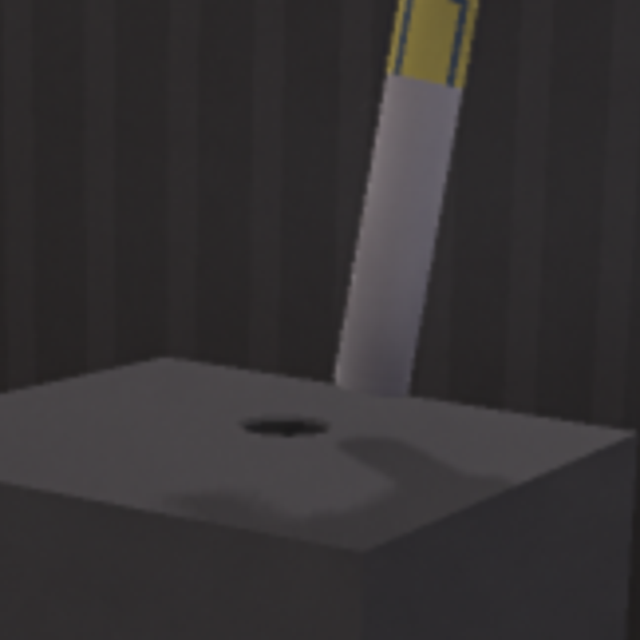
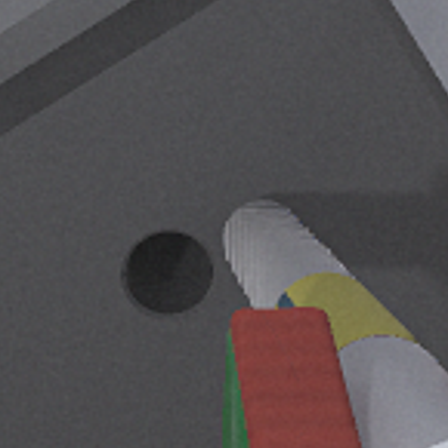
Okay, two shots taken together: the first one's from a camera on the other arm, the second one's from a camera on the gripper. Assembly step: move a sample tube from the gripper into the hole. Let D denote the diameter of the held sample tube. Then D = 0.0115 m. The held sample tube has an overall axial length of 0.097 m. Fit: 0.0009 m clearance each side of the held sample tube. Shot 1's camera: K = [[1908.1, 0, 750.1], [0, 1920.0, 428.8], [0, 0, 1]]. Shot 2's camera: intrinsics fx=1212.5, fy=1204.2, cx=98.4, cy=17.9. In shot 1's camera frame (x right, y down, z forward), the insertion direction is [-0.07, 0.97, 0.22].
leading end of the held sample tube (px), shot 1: x=370, y=390
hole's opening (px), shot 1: x=285, y=425
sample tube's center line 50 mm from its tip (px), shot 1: x=426, y=71
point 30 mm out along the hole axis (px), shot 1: x=289, y=238
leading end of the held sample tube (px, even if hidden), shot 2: x=261, y=238
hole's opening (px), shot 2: x=169, y=275
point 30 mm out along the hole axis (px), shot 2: x=185, y=363
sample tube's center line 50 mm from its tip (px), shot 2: x=329, y=331
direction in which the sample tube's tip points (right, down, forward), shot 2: [-0.01, -0.01, 1.00]
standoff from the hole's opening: 7.9 mm
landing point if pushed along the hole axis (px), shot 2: x=254, y=220
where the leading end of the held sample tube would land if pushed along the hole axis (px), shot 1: x=368, y=439

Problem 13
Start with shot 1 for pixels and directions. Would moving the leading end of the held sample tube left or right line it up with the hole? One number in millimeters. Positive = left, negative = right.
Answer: 13.0

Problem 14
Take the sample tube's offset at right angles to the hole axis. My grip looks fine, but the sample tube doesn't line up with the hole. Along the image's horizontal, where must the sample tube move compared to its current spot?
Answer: To the left of it.

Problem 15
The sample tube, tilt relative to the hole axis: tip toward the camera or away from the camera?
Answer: toward

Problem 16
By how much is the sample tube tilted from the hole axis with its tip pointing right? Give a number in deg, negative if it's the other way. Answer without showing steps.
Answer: -8

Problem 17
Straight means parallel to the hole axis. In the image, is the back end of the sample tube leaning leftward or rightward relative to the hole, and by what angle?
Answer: Rightward, 8°

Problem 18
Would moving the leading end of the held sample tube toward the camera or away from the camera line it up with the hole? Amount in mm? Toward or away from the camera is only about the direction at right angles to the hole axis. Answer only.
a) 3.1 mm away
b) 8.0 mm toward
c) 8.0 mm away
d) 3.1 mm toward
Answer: c

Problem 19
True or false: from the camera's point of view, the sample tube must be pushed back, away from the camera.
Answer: True
